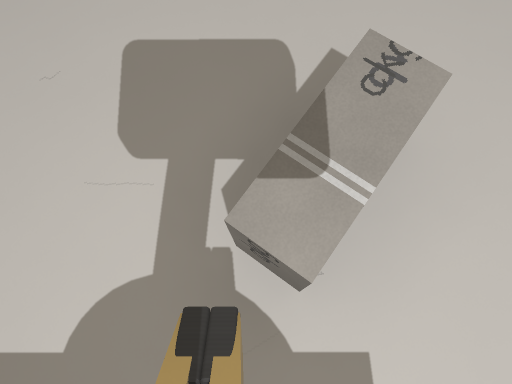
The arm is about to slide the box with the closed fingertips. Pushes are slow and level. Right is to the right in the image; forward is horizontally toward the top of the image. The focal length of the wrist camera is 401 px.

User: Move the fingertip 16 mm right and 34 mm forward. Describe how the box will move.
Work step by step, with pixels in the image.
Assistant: The push goes from (213, 330) to (274, 198).
In the image, it goes mostly up.
The center of mass is at (332, 169). Projected to the push's height, it's at (340, 150).
The push's line passes left of the center of mass.
Pushing up, left of the center of mass, turns it clockwise.
Answer: It slides, and turns clockwise by about 5° (seen from above).

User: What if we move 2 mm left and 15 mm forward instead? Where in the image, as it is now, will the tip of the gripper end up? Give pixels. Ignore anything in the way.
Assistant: (206, 268)

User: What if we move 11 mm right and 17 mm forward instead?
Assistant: (257, 259)

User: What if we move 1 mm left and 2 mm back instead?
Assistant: (210, 339)

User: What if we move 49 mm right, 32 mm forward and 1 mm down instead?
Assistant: (398, 204)

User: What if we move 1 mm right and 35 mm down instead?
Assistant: (230, 325)

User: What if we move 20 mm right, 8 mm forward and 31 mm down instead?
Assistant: (287, 300)
